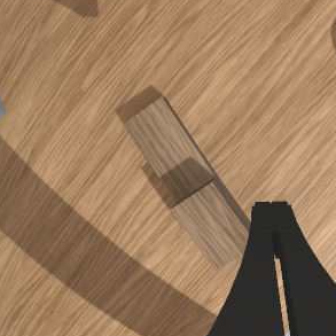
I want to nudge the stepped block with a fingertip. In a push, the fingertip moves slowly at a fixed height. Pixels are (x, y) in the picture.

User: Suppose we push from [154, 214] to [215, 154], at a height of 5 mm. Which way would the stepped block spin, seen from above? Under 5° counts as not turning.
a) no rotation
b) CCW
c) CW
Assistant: c
